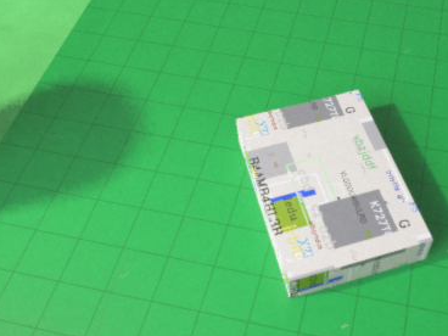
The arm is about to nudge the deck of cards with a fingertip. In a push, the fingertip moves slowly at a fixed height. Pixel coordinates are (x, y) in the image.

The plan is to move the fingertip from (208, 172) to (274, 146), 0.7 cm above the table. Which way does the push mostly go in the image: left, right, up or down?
right

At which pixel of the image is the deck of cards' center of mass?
(326, 185)

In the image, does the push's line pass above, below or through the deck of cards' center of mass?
Above it

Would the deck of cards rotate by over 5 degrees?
Yes
